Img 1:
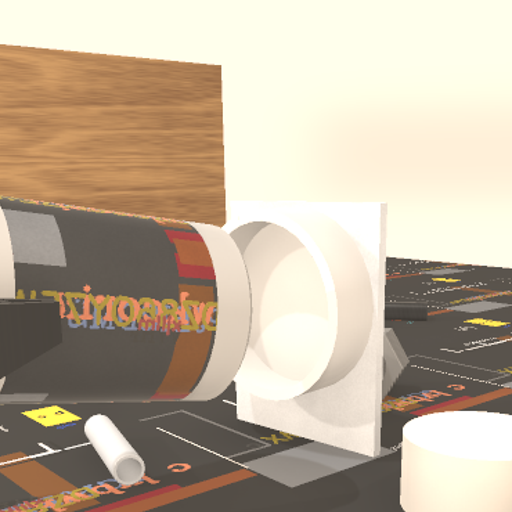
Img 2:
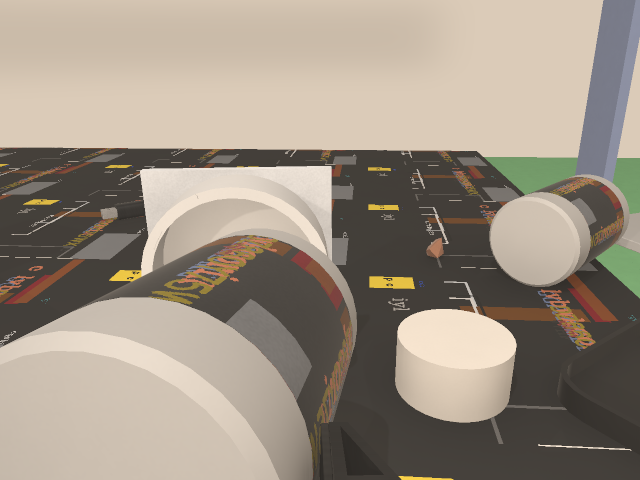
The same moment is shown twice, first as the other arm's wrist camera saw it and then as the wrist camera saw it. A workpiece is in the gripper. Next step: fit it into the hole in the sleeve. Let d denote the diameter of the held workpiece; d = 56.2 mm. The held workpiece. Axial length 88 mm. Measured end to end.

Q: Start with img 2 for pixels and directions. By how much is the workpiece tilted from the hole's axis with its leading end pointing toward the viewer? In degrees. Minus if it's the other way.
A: -6
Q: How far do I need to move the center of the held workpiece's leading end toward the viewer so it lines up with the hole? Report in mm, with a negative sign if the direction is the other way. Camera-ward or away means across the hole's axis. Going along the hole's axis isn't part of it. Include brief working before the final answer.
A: Img 2: leading end at [266, 317], hole at [236, 278]
Img 1: leading end at [207, 314], hole at [263, 307]
Let g be the gap along the axis, d the offset away from img 2's camera, and s the offset to the right in img 2
s ≈ 12.3 mm
In img 2 it looks 9.5 mm out along the axis: 0.43 g + 0.9 d - 0.07 s = 9.5
In img 1 it looks 18.1 mm out along the axis: 0.7 g + 0.32 d - 0.64 s = 18.1
Solving: g = 40.7 mm, d = -8.0 mm
So: -8.0
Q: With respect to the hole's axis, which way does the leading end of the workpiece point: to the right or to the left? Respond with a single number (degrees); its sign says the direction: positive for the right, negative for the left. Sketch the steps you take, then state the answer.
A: Leading end at [266, 317]
50 mm back along its center line: [200, 396]
If it were straight, that would be at [252, 431]
The difference has a component of 57.7 px to the left
At about 4.74 px/mm, that's 57.7 / 4.74 = 12.2 mm
Its tail end leans asin(12.2 / 50) = 14° that way, so its leading end points to the right
So: 14
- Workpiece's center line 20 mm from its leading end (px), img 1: [151, 310]
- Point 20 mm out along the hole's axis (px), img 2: [230, 302]
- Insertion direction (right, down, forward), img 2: [-0.05, -0.34, 0.94]
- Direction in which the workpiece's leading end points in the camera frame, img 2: [0.16, -0.18, 0.97]
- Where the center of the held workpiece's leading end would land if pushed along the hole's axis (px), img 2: [272, 266]
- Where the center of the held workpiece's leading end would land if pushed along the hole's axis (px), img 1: [290, 298]
